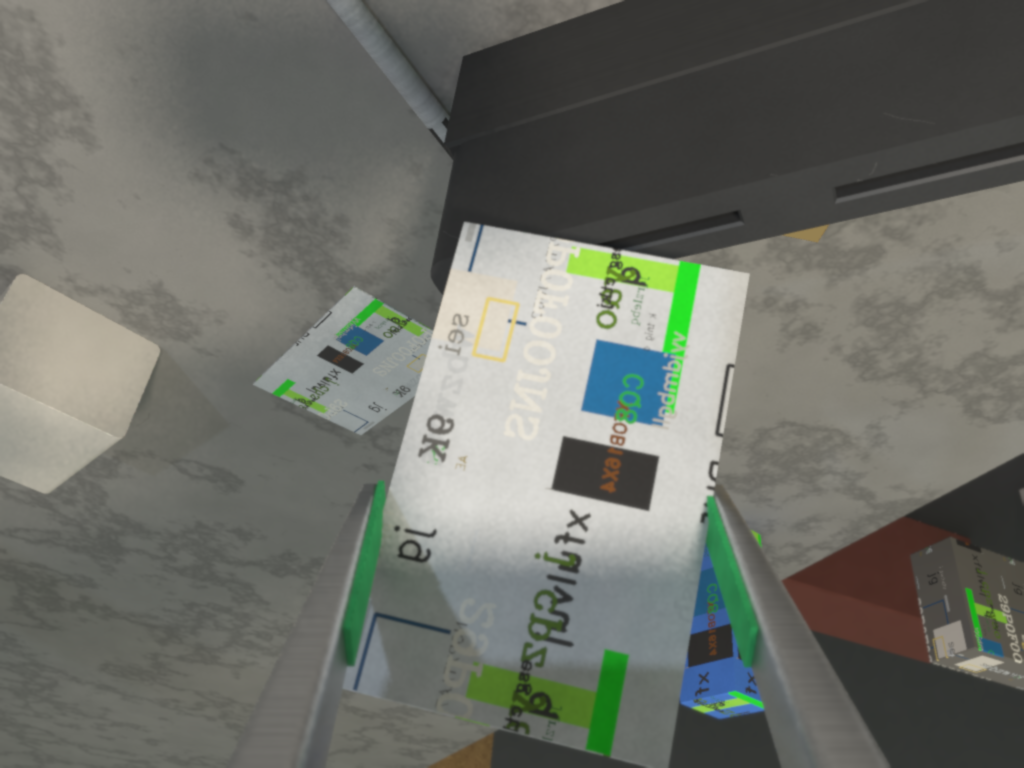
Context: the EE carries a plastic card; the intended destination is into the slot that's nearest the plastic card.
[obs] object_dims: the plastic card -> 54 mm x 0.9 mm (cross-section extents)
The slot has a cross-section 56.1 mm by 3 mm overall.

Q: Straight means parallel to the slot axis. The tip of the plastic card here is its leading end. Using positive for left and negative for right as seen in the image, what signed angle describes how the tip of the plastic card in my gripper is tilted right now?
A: -9°
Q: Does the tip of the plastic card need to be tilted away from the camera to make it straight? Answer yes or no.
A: yes
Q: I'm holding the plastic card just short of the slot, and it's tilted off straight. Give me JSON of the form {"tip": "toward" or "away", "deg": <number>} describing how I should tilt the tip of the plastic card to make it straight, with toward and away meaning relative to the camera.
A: {"tip": "away", "deg": 18}
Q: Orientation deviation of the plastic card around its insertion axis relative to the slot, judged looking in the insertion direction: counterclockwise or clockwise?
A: clockwise
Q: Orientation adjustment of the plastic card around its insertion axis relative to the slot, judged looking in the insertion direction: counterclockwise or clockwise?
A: counterclockwise
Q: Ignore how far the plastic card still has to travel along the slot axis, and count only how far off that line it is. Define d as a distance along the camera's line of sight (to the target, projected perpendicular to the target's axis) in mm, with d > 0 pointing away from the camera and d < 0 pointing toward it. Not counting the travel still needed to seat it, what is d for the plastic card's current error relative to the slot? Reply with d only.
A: -12.9
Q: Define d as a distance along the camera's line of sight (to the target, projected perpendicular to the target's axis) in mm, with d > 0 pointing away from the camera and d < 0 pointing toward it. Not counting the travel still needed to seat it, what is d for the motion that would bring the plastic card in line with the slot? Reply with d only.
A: 12.9
